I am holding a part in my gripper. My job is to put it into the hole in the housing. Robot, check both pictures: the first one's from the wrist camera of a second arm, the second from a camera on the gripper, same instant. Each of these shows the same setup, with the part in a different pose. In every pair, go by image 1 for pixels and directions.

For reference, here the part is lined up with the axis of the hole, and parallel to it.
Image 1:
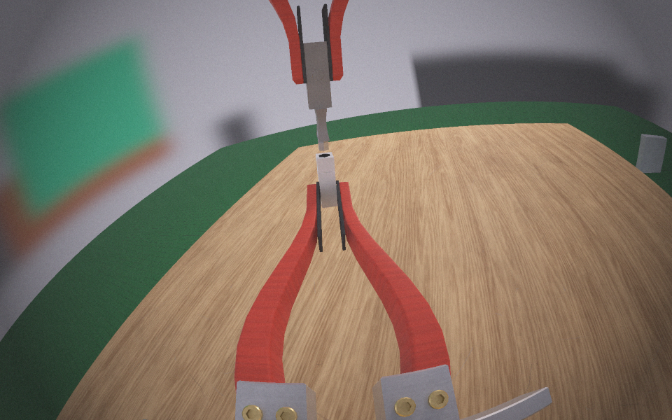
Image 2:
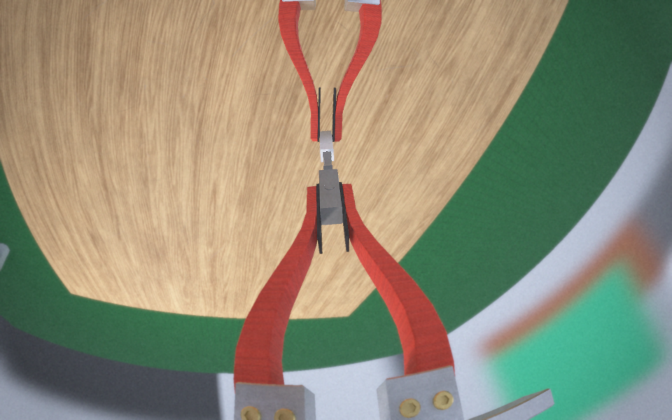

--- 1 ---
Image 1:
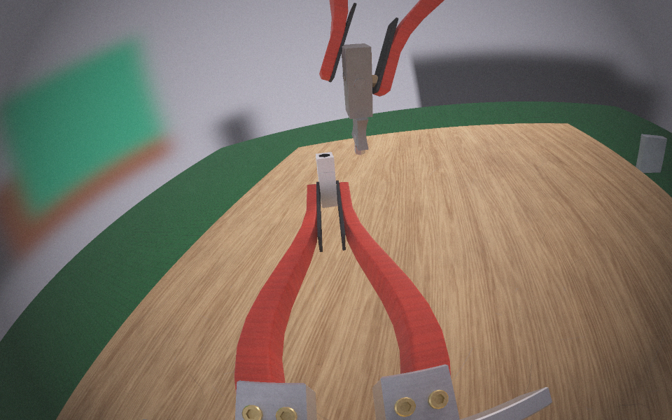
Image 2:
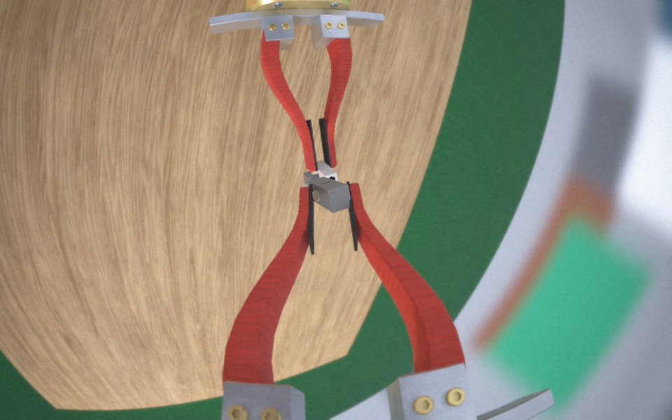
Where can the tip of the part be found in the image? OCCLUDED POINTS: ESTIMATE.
[360, 152]
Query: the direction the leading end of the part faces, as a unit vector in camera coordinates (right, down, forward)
[0.08, 0.70, 0.71]

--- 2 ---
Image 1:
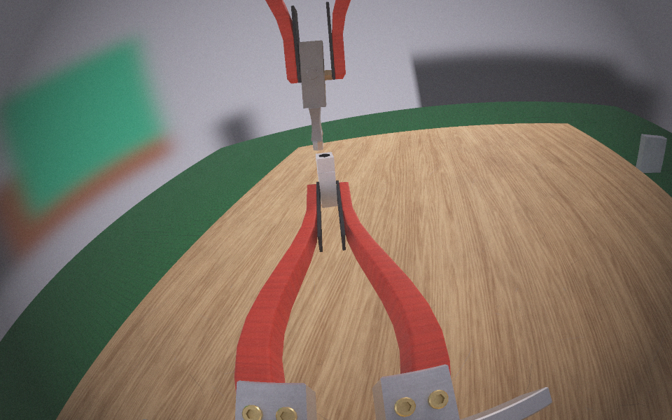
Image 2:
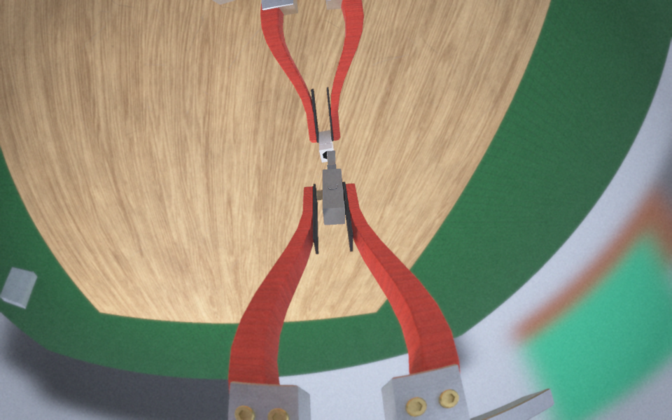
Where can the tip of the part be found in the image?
[318, 149]
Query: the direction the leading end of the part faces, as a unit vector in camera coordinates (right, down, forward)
[0.05, 0.87, 0.48]

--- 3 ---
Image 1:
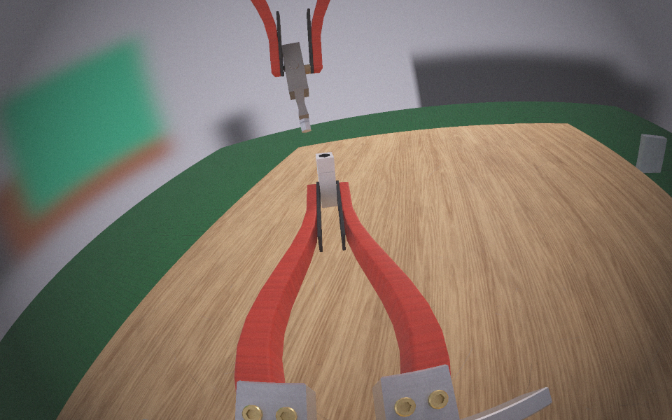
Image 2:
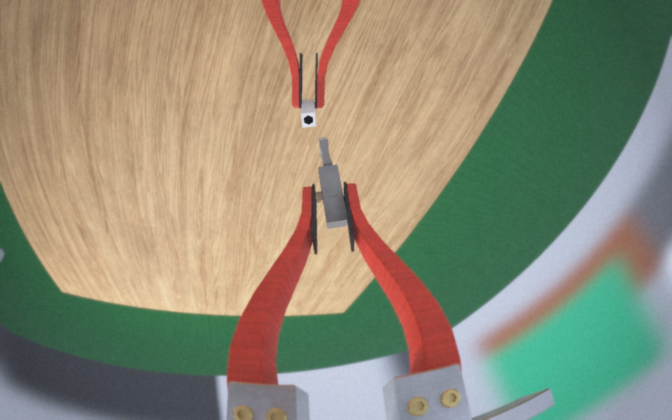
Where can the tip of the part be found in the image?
[306, 131]
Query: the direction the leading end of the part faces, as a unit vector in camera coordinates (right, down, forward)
[0.20, 0.98, 0.06]

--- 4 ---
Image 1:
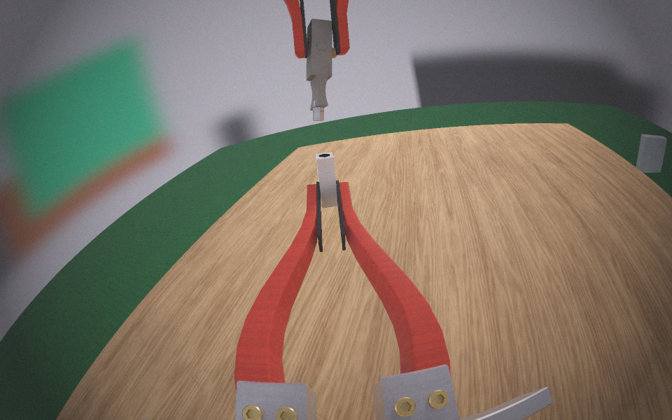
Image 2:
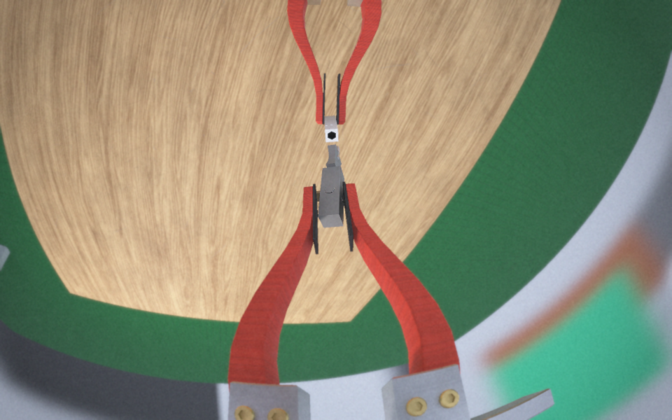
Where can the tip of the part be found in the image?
[318, 120]
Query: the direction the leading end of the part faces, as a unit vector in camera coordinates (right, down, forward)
[0.00, 0.97, 0.24]
